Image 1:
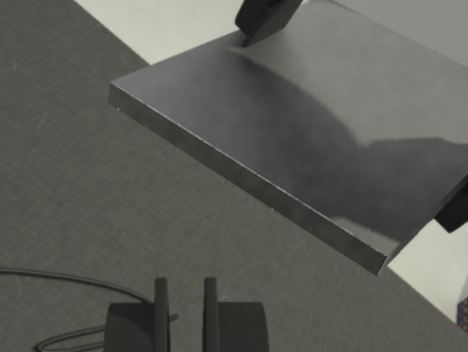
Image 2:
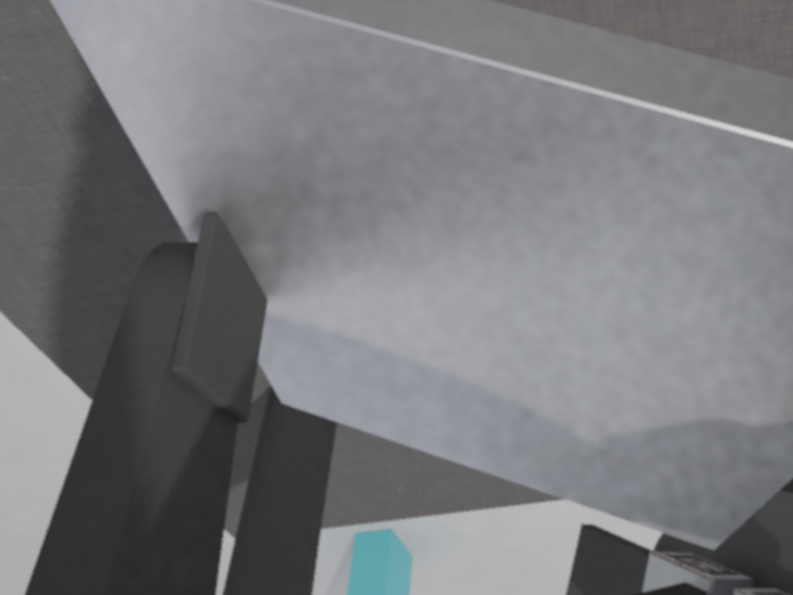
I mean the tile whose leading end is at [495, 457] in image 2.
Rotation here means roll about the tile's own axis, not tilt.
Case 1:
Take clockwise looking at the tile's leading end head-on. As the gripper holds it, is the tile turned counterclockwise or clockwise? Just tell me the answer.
Counterclockwise
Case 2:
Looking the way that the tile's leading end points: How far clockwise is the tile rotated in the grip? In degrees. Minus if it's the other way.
18
